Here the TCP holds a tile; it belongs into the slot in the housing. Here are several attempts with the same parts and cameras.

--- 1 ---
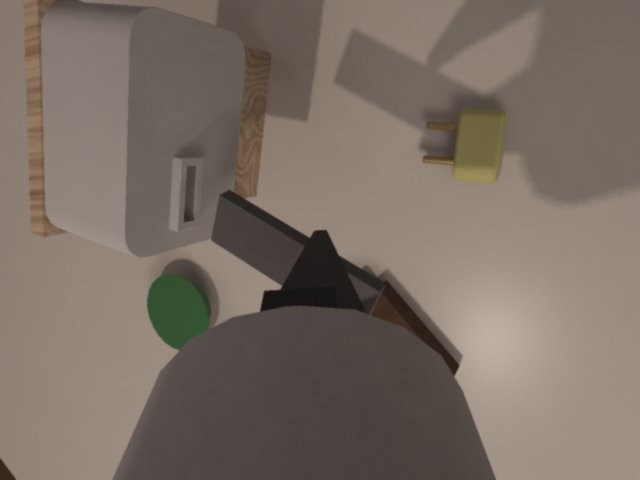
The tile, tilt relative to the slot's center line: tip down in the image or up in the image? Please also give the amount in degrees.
14.4° up

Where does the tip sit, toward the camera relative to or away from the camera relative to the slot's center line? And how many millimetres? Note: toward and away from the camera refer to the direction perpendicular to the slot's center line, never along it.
1.5 mm away
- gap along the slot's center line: 16.1 mm

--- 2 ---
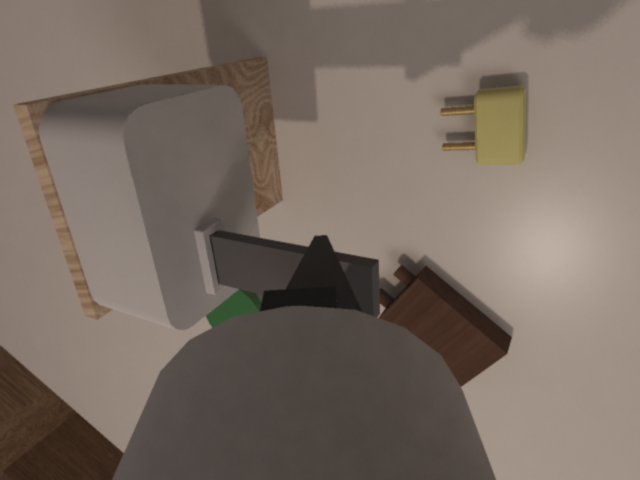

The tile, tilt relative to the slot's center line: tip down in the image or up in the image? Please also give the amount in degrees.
0.0°

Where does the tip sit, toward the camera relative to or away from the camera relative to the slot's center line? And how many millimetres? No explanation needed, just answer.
0.0 mm
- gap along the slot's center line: 0.4 mm

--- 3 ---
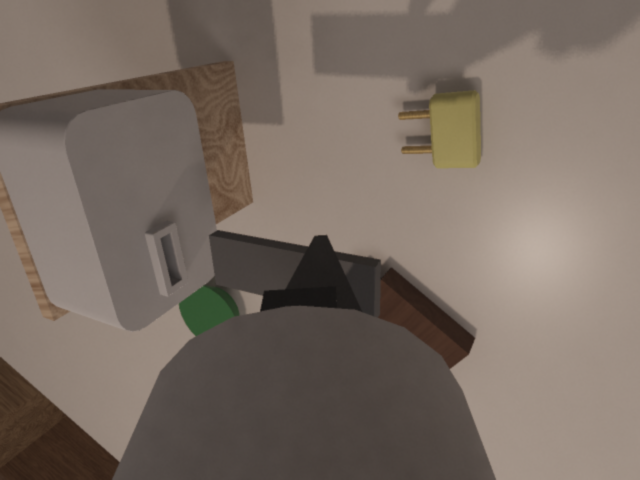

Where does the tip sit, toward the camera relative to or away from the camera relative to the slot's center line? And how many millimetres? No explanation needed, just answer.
3.6 mm away
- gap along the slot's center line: 21.2 mm

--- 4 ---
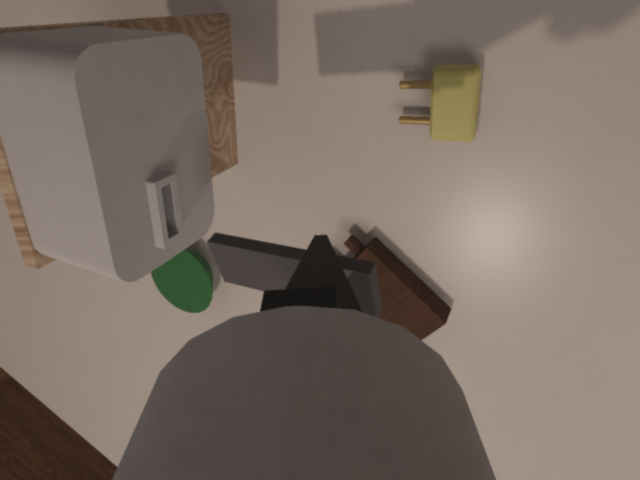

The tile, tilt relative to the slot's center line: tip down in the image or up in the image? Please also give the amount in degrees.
3.1° down

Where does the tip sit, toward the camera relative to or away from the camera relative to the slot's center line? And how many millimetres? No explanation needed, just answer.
12.2 mm away
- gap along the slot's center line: 22.4 mm

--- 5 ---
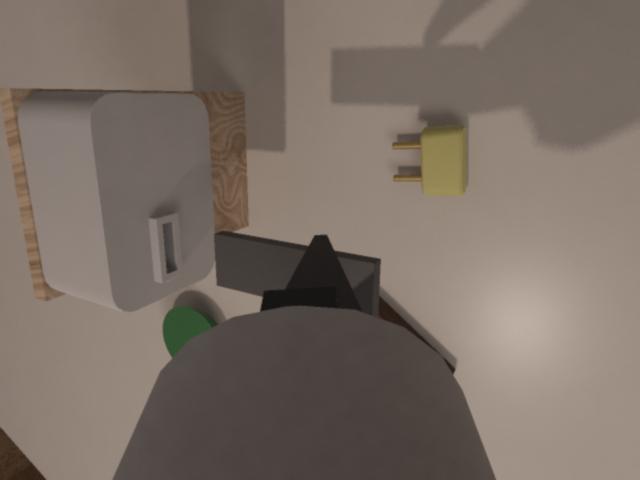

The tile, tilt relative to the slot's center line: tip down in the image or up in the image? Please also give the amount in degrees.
0.2° down

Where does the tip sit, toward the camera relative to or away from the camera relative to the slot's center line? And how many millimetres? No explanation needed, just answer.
0.1 mm toward
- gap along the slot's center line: 29.6 mm
